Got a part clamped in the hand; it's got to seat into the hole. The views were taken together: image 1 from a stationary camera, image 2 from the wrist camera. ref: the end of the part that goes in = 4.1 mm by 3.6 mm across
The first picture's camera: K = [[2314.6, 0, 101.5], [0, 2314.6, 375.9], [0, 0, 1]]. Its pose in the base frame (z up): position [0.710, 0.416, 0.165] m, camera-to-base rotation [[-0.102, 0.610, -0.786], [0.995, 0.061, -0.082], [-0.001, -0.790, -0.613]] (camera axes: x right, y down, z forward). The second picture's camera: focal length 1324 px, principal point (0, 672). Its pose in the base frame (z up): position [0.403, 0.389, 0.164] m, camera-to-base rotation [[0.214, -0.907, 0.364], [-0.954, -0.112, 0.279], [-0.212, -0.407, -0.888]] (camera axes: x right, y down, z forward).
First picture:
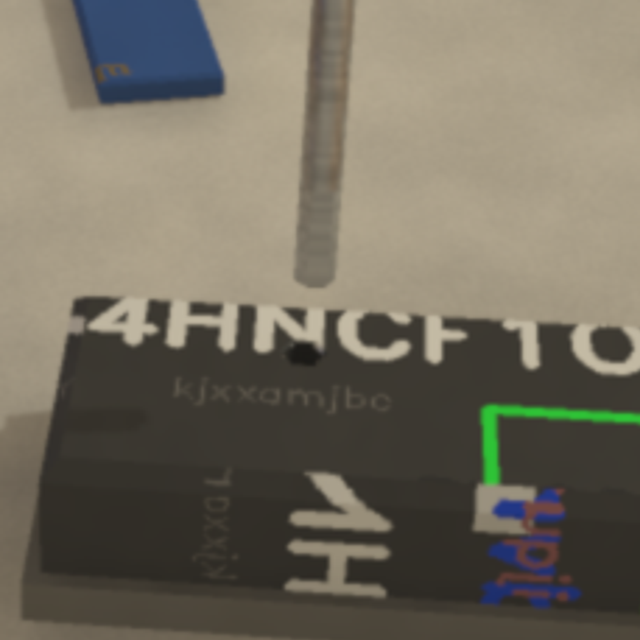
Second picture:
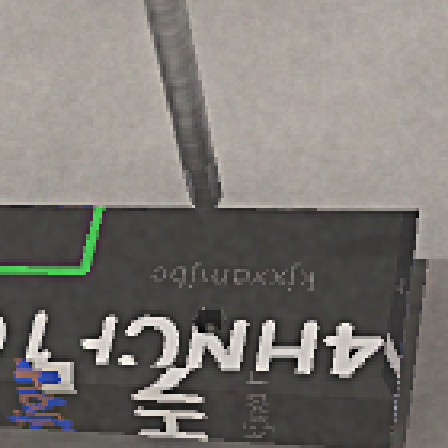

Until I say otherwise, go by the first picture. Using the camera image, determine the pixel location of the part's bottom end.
(314, 281)

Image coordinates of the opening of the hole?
(303, 352)

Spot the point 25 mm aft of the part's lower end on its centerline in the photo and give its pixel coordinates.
(331, 33)

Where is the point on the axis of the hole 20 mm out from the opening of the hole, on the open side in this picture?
(313, 191)

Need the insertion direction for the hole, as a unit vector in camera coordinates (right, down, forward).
[0.00, 0.79, 0.61]

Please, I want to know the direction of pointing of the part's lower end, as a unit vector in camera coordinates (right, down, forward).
[-0.03, 0.91, 0.42]

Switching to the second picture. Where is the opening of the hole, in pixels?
(209, 320)

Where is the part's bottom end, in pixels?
(206, 199)

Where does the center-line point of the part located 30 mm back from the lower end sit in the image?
(174, 49)

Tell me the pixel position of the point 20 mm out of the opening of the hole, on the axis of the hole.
(197, 214)

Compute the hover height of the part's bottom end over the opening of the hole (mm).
14.5 mm

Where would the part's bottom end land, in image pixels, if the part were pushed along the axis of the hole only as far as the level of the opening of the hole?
(214, 275)

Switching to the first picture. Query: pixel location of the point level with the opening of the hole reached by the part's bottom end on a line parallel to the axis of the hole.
(306, 397)

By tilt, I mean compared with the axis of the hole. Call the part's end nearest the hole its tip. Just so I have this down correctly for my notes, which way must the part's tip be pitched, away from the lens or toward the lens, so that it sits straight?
Away

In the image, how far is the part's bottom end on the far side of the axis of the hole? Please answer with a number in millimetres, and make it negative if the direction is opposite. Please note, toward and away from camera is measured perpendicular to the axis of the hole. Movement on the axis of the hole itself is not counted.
-7.5

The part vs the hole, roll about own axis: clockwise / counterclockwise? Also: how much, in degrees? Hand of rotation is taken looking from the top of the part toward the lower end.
Hard to tell from this view: probably between 6.0° clockwise and 21.0° counterclockwise. A closer look or another angle would help.
